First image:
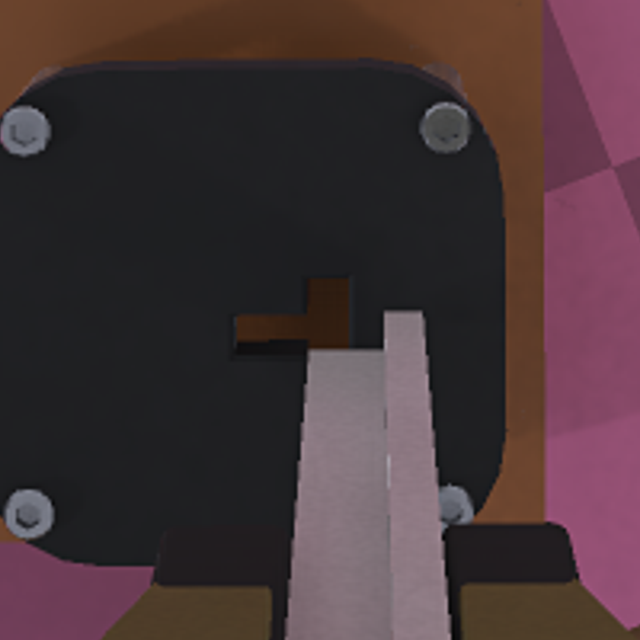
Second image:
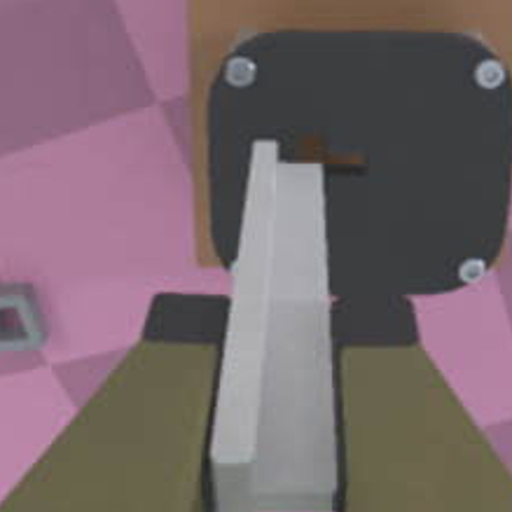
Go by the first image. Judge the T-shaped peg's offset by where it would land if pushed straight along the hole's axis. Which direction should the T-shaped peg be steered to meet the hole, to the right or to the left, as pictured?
It should be steered to the left.
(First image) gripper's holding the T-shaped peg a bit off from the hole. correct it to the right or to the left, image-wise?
to the left
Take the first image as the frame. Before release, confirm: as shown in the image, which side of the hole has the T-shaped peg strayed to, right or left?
Right
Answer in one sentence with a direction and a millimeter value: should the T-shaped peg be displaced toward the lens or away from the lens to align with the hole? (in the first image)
It should be displaced 1 mm toward the lens.
